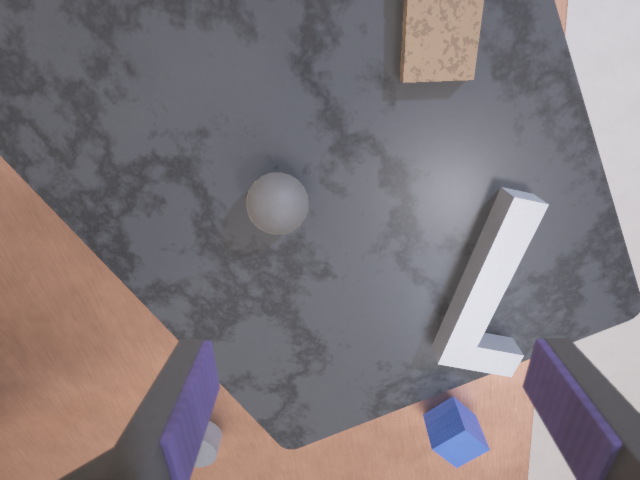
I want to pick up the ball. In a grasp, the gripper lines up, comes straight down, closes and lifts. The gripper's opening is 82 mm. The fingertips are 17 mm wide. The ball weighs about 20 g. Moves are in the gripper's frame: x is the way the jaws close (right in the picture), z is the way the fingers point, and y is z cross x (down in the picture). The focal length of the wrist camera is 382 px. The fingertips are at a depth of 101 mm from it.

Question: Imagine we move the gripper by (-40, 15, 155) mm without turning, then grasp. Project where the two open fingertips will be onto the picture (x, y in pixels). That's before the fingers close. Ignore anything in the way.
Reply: (222, 208) and (348, 206)

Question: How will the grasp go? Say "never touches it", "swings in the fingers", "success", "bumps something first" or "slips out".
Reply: success

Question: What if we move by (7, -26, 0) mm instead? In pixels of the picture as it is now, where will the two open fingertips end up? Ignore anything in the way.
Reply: (231, 281) and (583, 278)

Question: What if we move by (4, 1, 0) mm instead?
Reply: (232, 366) and (542, 366)

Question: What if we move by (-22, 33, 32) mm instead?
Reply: (193, 368) and (409, 368)
